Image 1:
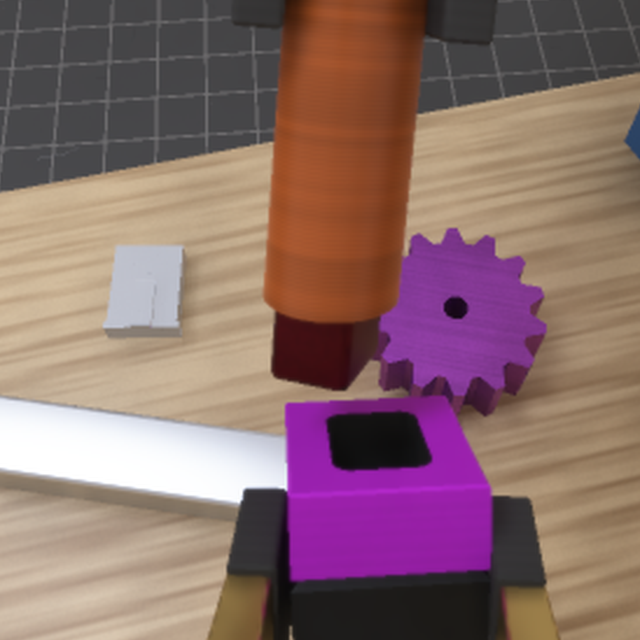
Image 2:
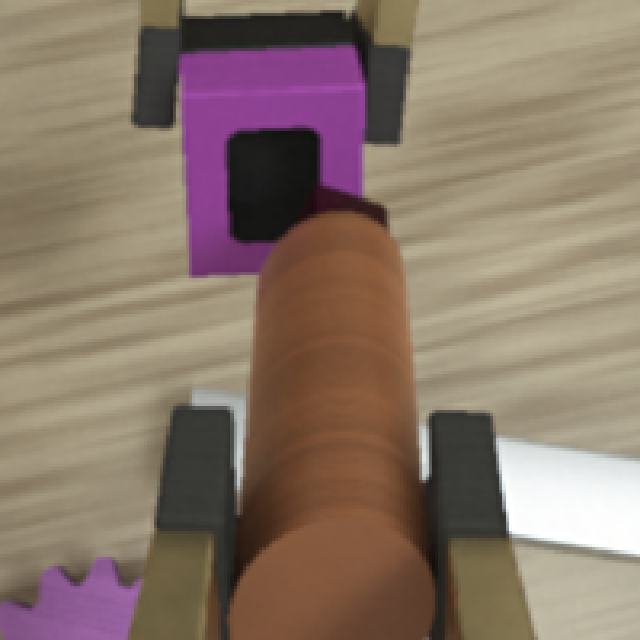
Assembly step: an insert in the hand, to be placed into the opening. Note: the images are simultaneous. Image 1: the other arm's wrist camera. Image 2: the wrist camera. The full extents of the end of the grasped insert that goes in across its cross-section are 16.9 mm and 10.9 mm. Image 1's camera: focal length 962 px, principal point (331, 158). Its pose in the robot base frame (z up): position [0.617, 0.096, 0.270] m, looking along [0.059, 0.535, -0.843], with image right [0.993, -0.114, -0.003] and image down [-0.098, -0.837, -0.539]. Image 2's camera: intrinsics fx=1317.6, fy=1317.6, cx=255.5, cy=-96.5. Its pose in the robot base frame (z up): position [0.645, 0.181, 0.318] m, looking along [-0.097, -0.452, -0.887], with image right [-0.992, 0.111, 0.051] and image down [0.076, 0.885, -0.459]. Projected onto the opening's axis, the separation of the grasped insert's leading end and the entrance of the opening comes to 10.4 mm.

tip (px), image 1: (325, 364)
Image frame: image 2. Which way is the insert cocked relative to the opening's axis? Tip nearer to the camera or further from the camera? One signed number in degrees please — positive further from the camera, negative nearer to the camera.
+4
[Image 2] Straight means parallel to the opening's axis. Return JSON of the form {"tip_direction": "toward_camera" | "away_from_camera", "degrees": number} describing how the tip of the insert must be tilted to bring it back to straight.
{"tip_direction": "toward_camera", "degrees": 4}
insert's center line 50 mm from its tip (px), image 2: (331, 538)
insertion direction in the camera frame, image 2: [-0.05, -0.40, 0.92]
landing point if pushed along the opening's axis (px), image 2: (322, 195)
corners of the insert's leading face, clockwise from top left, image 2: (314, 181), (388, 206), (344, 301), (272, 277)
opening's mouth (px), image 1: (376, 438)
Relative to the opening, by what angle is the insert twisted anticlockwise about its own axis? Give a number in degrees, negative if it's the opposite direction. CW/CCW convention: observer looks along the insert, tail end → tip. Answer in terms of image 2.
-21
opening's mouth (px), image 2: (274, 186)
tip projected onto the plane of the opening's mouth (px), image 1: (327, 435)
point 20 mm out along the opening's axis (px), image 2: (285, 280)
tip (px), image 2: (330, 242)
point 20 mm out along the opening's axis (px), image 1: (373, 298)
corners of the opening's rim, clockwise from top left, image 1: (324, 414), (414, 410), (435, 466), (333, 471)
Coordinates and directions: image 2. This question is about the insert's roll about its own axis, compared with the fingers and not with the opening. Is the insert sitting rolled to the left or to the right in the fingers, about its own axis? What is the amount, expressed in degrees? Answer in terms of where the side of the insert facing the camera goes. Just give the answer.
right, 21°
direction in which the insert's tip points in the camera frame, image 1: [-0.08, 0.98, 0.18]
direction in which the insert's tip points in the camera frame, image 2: [0.05, -0.34, 0.94]
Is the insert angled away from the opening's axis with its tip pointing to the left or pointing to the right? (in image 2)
right
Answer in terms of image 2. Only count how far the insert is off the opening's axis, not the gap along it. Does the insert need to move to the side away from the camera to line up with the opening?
No
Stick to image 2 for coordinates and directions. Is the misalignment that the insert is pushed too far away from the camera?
Yes
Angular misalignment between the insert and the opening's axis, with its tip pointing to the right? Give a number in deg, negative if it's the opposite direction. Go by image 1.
-6
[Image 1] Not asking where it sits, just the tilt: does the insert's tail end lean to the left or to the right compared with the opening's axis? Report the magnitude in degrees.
right, 6°
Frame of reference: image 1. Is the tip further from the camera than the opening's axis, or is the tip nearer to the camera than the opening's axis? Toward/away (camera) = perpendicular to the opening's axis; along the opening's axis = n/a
further
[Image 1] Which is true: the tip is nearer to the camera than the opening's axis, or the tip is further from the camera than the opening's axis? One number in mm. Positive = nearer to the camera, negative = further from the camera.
-1
